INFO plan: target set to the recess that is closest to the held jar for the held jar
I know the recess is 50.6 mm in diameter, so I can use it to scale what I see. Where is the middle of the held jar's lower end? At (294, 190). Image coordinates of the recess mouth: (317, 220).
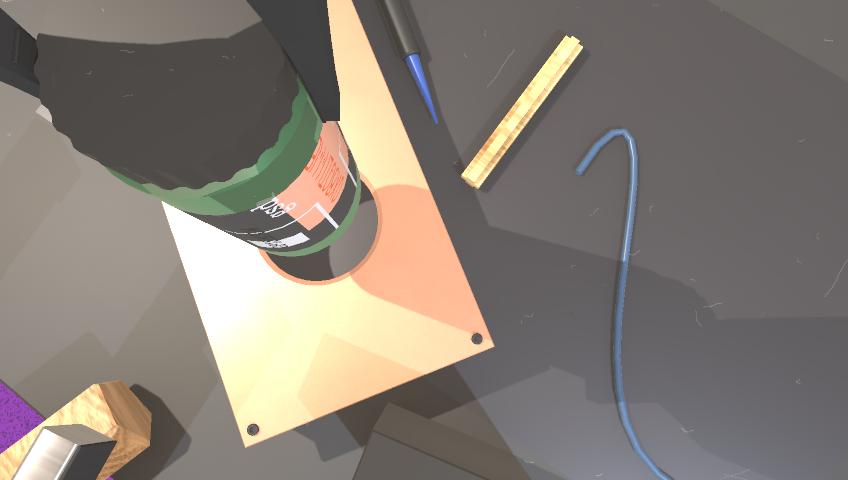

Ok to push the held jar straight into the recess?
Yes. It's lined up and straight, so slide it straight in.
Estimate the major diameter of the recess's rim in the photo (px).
122
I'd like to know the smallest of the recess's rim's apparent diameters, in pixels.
117
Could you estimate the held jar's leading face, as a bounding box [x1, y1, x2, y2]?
[233, 131, 355, 251]
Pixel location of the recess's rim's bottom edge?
(315, 280)
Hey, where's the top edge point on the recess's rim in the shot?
(318, 161)
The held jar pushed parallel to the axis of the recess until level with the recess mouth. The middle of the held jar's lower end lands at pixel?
(319, 216)
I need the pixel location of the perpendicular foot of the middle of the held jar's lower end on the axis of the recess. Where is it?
(292, 195)
